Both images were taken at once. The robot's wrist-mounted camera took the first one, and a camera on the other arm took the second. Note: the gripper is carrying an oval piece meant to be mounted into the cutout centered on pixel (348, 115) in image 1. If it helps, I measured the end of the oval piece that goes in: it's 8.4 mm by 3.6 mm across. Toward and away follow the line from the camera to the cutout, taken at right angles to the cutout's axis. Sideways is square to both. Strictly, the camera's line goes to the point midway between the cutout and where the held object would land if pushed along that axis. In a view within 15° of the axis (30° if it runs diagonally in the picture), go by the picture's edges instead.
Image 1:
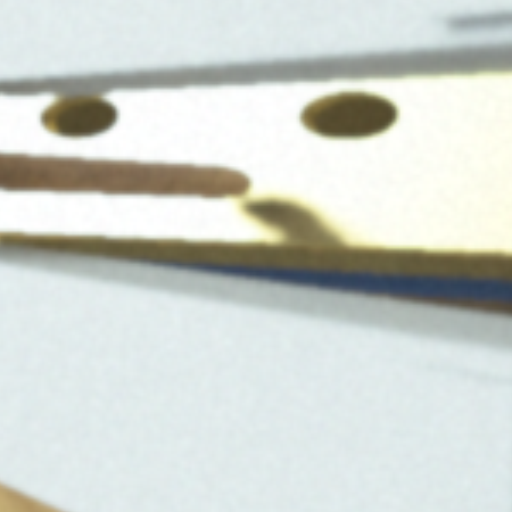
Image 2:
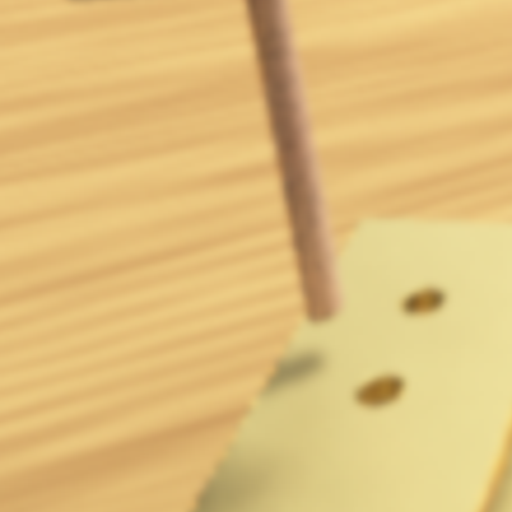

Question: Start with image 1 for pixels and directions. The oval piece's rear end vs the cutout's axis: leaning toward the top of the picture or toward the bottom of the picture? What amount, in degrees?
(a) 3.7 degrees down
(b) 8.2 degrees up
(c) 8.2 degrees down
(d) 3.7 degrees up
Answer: c
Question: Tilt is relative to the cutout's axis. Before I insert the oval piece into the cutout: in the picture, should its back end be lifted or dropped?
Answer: Lifted
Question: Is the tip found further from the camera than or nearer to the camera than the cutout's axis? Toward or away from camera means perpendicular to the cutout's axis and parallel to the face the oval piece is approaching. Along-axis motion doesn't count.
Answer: Further
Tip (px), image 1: (212, 181)
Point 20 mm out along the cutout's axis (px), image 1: (243, 68)
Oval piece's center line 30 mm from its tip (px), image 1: (28, 172)
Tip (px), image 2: (326, 310)
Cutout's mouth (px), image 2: (379, 389)
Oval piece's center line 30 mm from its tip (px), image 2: (270, 19)
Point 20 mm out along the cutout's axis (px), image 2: (373, 196)
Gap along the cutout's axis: 4.7 mm
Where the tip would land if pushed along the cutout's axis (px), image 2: (328, 352)
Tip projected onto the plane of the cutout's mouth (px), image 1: (236, 190)
